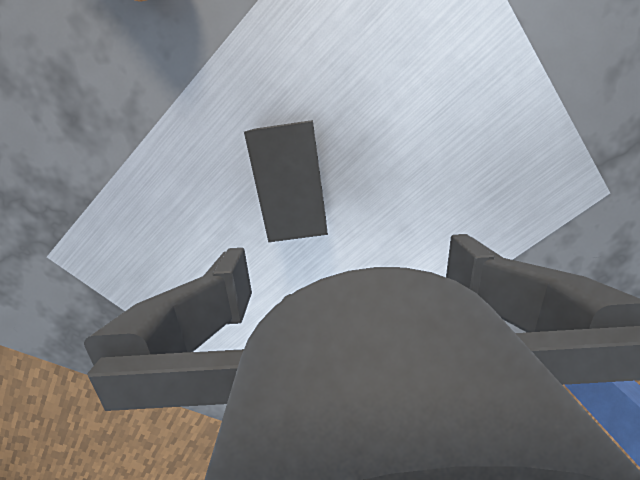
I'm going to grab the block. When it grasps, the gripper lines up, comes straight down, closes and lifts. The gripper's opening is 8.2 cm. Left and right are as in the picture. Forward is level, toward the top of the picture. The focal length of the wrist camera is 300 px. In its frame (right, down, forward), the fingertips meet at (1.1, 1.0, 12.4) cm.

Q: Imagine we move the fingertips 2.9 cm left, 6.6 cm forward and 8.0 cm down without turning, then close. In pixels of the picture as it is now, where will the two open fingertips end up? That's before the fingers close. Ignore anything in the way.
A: (214, 100) and (358, 91)

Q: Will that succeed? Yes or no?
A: No

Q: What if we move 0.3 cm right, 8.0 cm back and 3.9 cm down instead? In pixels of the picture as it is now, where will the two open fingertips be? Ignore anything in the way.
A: (277, 351) and (406, 344)

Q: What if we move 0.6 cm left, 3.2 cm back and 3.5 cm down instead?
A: (256, 290) and (402, 281)
